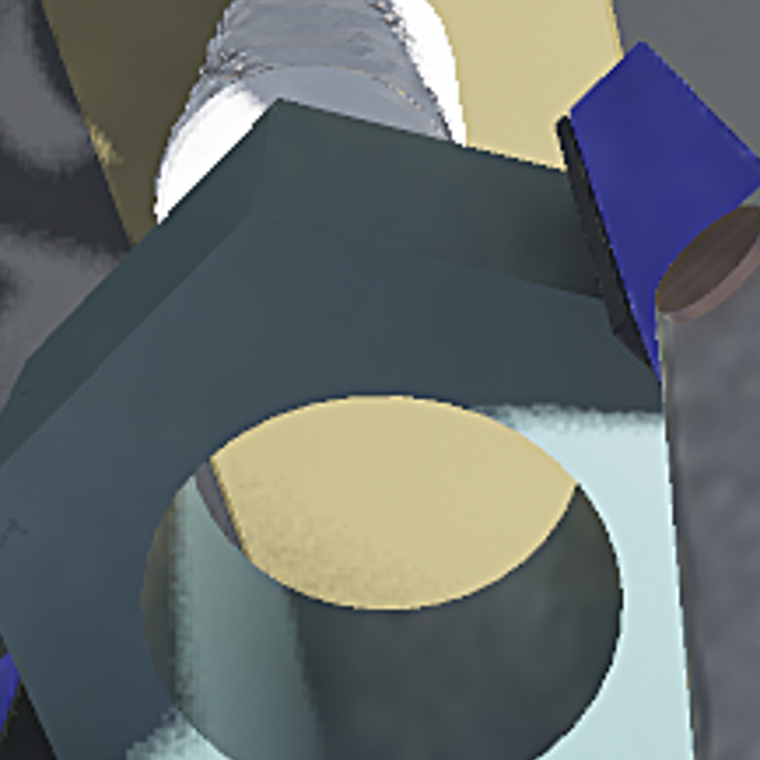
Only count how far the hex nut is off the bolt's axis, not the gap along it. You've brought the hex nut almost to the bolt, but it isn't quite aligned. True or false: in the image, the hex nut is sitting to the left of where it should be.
False

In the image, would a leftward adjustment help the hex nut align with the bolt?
Yes

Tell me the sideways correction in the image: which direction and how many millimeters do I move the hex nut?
Left, 6.1 mm

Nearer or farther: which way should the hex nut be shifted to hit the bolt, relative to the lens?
Nearer

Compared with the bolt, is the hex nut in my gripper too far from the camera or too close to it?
It's too far from the camera.
